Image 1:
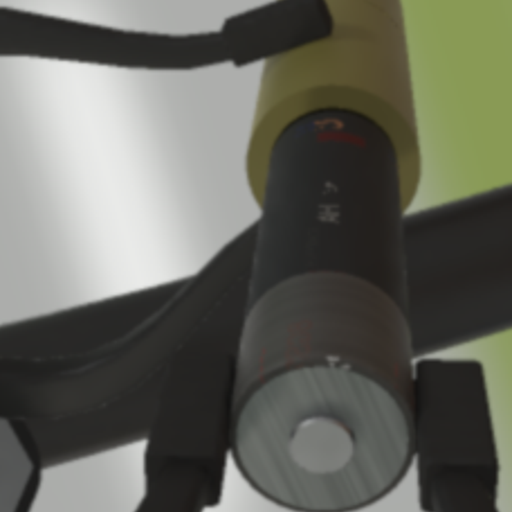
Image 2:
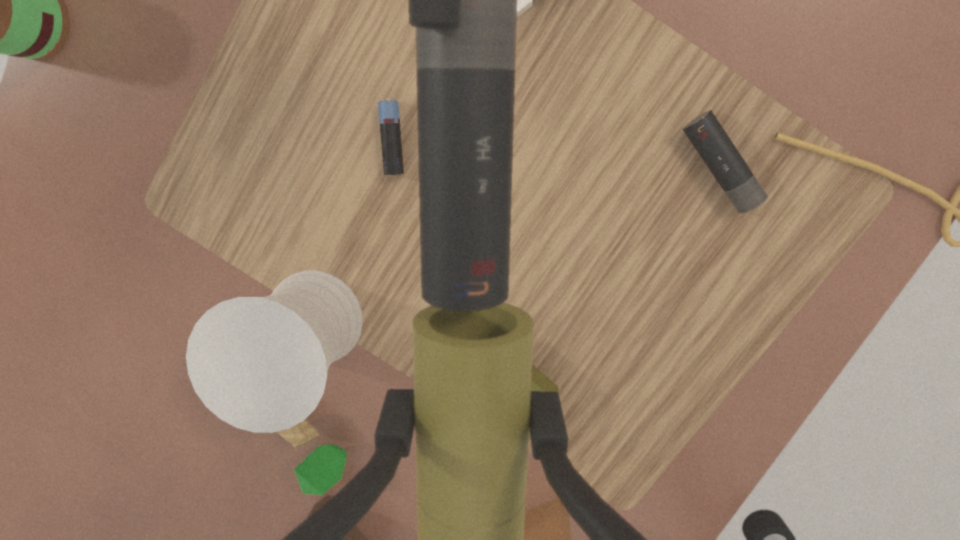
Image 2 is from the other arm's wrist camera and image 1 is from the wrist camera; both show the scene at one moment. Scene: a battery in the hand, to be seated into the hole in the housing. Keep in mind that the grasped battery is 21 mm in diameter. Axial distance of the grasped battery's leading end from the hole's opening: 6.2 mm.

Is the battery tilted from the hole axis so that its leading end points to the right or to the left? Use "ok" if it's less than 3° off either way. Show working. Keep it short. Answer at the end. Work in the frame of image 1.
Leading end at (333, 170)
50 mm back along its center line: (326, 340)
If it were straight, that would be at (328, 340)
The difference has a component of 1.5 px to the left
At about 8.01 px/mm, that's 1.5 / 8.01 = 0.2 mm
Its back end leans asin(0.2 / 50) = 0° that way
Final answer: ok

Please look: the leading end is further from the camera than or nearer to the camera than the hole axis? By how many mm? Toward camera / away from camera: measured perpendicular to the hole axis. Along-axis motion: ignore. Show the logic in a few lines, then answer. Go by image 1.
Image 1: leading end at (333, 170), hole at (333, 167)
Image 2: leading end at (465, 295), hole at (473, 320)
Let g be the gap along the axis, d the offset away from image 1's camera, and s the offset to the right in image 1
s ≈ 0.0 mm
In image 1 it looks 0.6 mm out along the axis: 0.42 g + 0.91 d = 0.6
In image 2 it looks 6.1 mm out along the axis: 0.92 g - 0.16 d + 0.36 s = 6.1
Solving: g = 6.2 mm, d = -2.2 mm
Final answer: 2.2 mm nearer
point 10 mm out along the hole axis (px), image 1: (332, 193)
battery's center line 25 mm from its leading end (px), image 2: (465, 192)
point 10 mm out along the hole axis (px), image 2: (473, 282)
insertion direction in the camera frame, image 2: [-0.01, 0.95, 0.31]
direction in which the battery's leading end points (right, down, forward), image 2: [-0.01, 0.95, 0.31]
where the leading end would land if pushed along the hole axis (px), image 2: (464, 319)
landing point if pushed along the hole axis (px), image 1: (334, 154)

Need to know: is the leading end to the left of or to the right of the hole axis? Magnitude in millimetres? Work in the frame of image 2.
2.0 mm left

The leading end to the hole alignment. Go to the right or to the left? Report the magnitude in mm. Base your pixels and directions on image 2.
2.0 mm right
